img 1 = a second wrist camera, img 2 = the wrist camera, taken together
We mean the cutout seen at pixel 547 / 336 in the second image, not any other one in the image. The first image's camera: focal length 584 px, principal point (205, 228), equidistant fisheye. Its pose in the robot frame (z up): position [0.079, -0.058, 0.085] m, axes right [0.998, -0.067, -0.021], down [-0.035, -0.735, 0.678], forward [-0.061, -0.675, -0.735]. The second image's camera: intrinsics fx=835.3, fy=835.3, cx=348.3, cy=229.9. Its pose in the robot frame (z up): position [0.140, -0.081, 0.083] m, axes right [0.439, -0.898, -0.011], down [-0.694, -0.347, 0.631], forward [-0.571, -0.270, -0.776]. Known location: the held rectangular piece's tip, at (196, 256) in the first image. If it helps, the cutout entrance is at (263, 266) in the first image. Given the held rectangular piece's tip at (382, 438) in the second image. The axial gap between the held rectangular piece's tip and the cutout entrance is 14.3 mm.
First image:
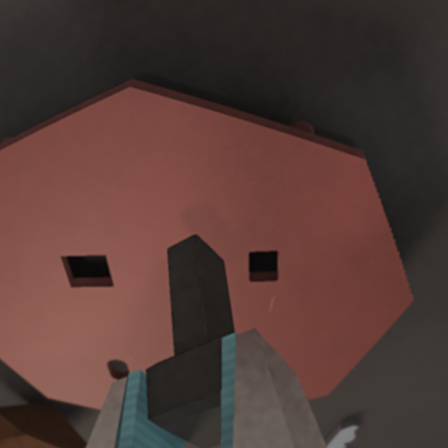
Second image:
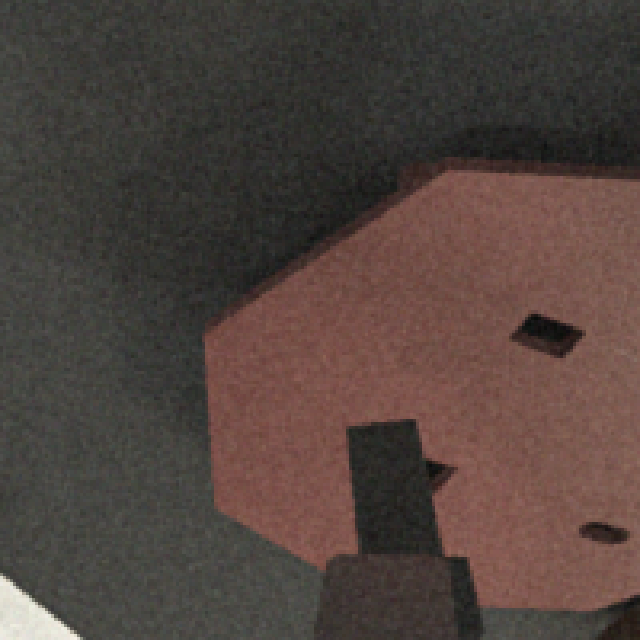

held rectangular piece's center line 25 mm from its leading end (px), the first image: (213, 411)

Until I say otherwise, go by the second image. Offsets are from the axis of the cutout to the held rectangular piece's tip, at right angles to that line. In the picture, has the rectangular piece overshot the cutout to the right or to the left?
It has overshot to the left.

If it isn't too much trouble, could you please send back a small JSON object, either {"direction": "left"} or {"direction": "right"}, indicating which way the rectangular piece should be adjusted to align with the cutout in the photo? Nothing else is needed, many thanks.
{"direction": "right"}

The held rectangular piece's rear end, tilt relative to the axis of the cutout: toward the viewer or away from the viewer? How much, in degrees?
toward, 3°

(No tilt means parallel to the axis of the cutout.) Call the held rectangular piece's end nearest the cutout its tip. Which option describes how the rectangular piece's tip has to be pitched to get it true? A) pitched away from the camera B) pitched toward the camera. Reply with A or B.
B
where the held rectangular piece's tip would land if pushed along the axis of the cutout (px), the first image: (199, 193)
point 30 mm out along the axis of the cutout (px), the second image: (602, 565)
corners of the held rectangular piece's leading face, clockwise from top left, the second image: (345, 426), (417, 418), (418, 450), (348, 458)
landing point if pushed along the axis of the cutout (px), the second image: (380, 343)
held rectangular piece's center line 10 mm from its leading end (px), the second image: (394, 514)

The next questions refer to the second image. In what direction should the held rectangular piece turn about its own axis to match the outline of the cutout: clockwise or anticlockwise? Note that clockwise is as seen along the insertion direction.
clockwise
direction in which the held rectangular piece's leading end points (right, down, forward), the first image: [-0.09, -0.71, 0.70]
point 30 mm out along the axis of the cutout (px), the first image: (272, 410)
